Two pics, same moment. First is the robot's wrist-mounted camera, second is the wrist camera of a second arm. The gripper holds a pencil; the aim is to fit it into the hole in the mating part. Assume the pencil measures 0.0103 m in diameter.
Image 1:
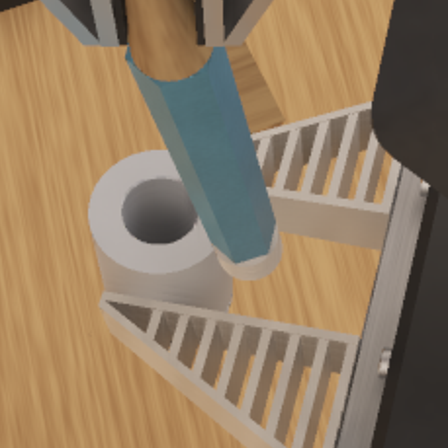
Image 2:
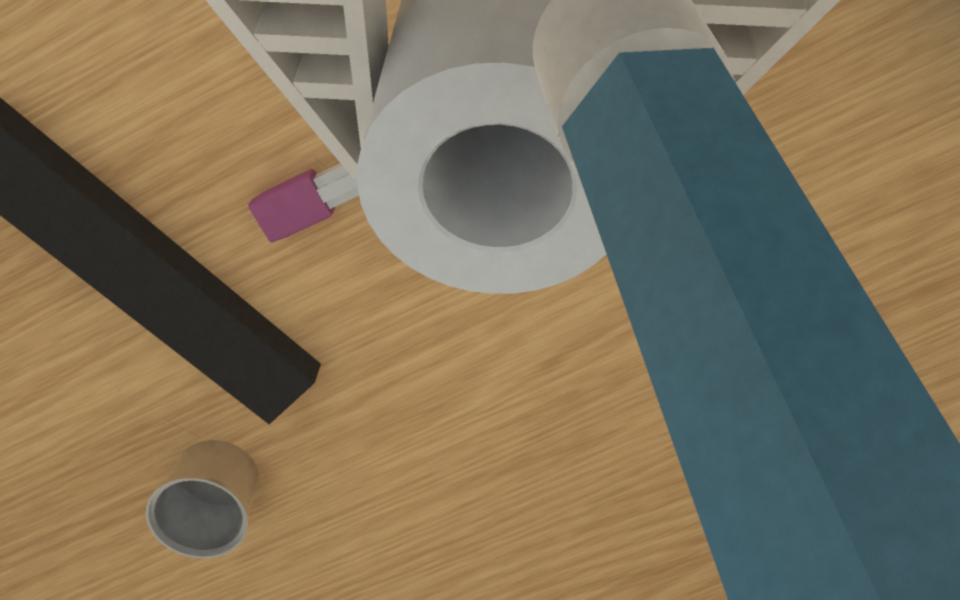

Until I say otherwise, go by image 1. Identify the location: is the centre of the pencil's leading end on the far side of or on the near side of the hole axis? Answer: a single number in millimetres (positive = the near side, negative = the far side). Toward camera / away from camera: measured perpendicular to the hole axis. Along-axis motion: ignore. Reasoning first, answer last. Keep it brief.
Image 1: leading end at (250, 251), hole at (159, 210)
Image 2: leading end at (608, 32), hole at (497, 192)
Let g be the gap along the axis, d the offset away from image 1's camera, and s the offset to the right in image 1
s ≈ 14.1 mm
In image 1 it looks -8.2 mm out along the axis: 0.5 g + 0.87 d - 0.06 s = -8.2
In image 2 it looks 6.6 mm across the axis (right is positive): -0.95 d - 0.32 s = 6.6
Solving: g = 5.6 mm, d = -11.7 mm
=> +11.7
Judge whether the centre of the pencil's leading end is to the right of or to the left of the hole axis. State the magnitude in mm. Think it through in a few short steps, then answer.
Leading end at (250, 251), hole at (159, 210)
Gap along the axis ≈ 5.5 mm
Pushed straight in, it lands at (250, 267)
Its miss has a component of 86.9 px right
Scale that way ≈ 6.14 px/mm
Offset = 86.9 / 6.14 = 14.2 mm
=> 14.2 mm right
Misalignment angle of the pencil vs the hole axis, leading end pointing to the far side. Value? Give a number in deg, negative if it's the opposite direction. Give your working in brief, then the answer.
If it were straight, the pencil would be seen about 28° from end-on
It's seen about 19° from end-on
Its rear end leans 28 - 19 = 9° to the near side, so its leading end points to the far side
=> +9
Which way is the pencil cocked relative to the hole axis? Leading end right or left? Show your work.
Leading end at (250, 251)
50 mm back along its center line: (202, 124)
If it were straight, that would be at (250, 61)
The difference has a component of 52.7 px left
At about 8.31 px/mm, that's 52.7 / 8.31 = 6.3 mm
Its rear end leans asin(6.3 / 50) = 7° that way, so its leading end points right
=> right
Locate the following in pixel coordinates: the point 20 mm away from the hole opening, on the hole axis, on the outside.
(151, 144)
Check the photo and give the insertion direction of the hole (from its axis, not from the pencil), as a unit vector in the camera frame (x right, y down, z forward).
[0.00, 0.43, 0.90]
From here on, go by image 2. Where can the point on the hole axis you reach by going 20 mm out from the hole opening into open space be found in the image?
(487, 373)
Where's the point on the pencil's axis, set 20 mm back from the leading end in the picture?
(712, 251)
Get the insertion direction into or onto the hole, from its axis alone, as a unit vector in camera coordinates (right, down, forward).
[0.04, -0.70, 0.71]
